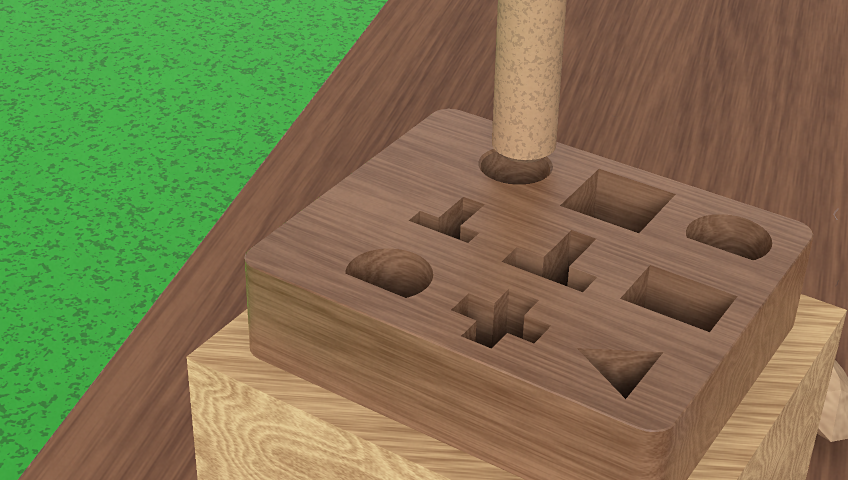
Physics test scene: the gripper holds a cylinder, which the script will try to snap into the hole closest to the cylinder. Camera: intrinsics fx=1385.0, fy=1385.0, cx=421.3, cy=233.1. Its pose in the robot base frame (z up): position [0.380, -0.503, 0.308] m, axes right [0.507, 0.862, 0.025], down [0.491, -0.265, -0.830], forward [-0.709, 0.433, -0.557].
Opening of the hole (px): [515, 164]
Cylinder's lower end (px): [523, 150]
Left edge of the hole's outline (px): [481, 162]
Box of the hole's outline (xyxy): [481, 147, 550, 183]
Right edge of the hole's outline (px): [550, 167]
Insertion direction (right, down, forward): [-0.02, 0.83, 0.56]
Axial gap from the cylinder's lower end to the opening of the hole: 2.5 mm
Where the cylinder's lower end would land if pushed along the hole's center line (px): [523, 158]
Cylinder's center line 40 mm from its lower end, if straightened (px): [534, 10]
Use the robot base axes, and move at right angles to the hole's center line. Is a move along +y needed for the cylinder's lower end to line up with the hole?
No
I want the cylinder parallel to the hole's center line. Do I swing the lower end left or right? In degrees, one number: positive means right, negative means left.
-0.9
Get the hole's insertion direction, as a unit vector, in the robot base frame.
[0.00, 0.00, -1.00]
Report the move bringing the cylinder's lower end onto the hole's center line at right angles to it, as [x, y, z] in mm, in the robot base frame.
[1.8, -3.6, 0.0]
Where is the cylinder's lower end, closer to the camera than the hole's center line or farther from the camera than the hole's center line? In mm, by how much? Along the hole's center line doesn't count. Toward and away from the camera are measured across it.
Farther, 3.5 mm
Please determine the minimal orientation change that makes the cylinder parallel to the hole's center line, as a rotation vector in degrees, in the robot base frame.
[0, 1, 0]
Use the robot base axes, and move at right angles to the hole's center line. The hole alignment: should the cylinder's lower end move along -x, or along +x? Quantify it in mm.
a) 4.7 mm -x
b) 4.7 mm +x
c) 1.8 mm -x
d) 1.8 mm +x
d
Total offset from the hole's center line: 4.0 mm
